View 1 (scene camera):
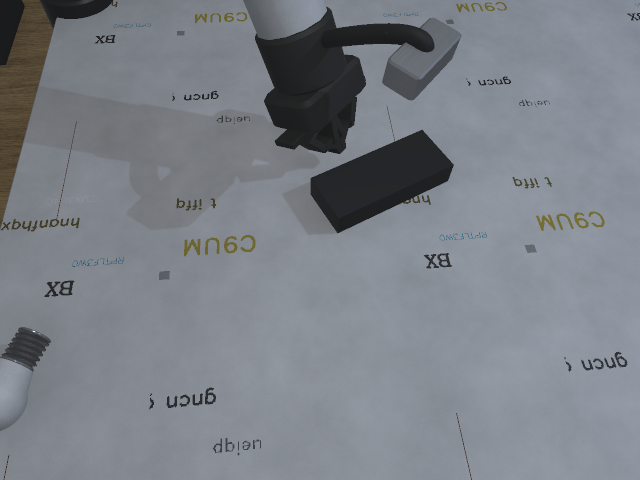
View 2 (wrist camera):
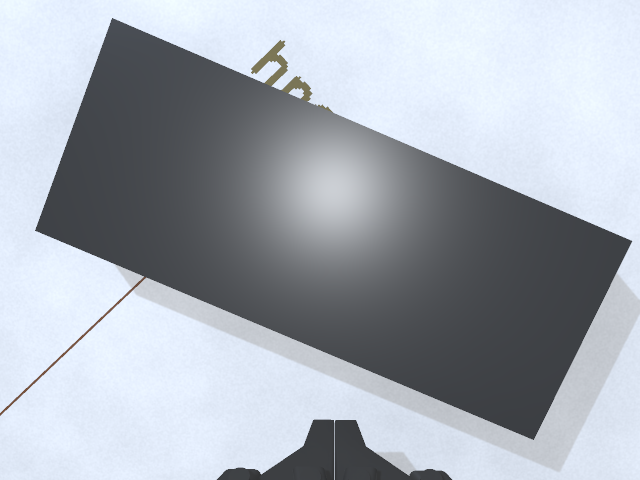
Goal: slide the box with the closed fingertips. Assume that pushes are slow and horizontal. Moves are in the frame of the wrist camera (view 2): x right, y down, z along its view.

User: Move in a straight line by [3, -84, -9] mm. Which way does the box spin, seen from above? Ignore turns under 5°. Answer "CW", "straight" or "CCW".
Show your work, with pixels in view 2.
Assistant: The push goes from [334, 447] to [346, 103].
In view 2, it goes mostly up.
The center of mass is at [330, 230].
The push's line passes right of the center of mass.
Pushing up, right of the center of mass, turns it counterclockwise.
Answer: CCW

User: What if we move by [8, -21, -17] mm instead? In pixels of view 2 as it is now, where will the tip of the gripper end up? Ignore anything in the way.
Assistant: [372, 382]

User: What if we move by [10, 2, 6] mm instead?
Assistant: [371, 448]

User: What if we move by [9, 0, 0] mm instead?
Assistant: [369, 447]
